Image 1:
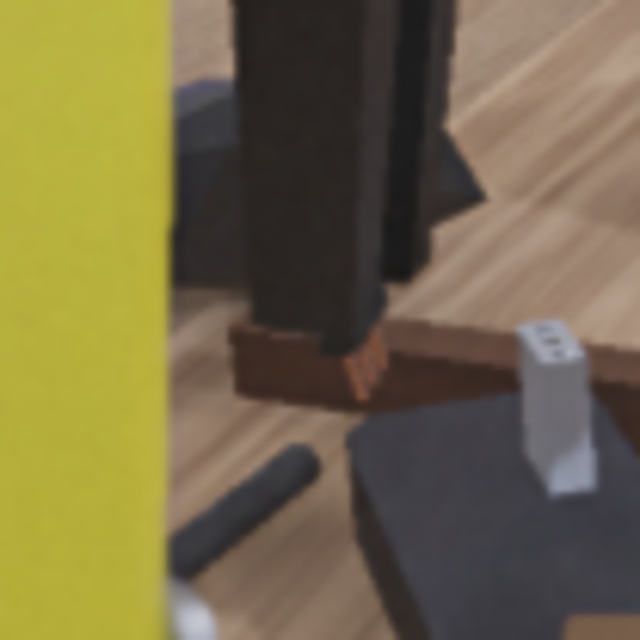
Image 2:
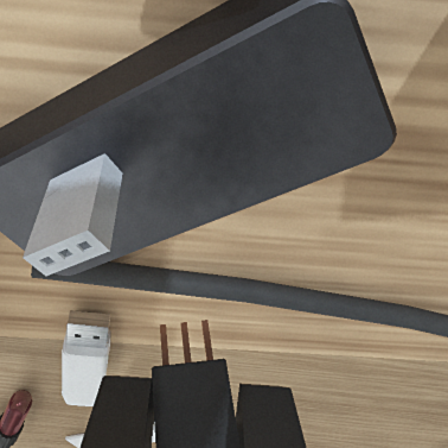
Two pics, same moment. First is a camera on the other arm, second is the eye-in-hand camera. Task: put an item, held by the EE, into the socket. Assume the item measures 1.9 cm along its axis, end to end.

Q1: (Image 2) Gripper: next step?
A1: Tilt the item's tail end 8° left and 10° to the near side, pivoting on its tip. Roll it 30° counterclockwise, as seen from its tail end. Move the item 19.6 mm left and 13.4 mm to the near side. Then push it straight in.
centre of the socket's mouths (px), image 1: (551, 341)
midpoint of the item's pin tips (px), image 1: (374, 381)
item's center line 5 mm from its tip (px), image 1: (361, 343)
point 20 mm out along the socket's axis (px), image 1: (541, 182)
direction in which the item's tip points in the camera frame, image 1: [0.25, 0.89, 0.37]
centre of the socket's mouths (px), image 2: (65, 254)
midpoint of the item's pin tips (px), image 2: (183, 323)
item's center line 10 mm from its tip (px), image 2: (191, 391)
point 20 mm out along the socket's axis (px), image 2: (27, 402)
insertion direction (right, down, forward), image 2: [0.01, -0.60, 0.80]
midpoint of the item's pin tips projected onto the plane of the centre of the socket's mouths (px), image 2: (183, 314)
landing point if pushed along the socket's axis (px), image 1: (375, 394)
